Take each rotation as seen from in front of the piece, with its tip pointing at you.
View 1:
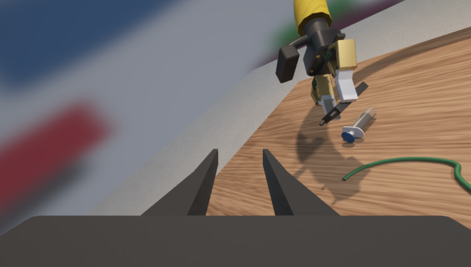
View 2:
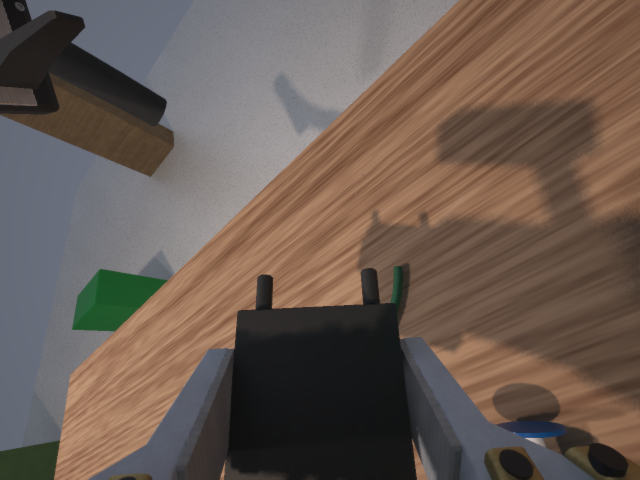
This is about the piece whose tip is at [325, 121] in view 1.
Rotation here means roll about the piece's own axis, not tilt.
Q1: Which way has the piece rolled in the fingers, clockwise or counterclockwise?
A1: Clockwise

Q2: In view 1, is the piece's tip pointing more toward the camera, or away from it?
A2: Toward

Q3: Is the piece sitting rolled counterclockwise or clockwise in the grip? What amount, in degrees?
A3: Clockwise, 8 degrees
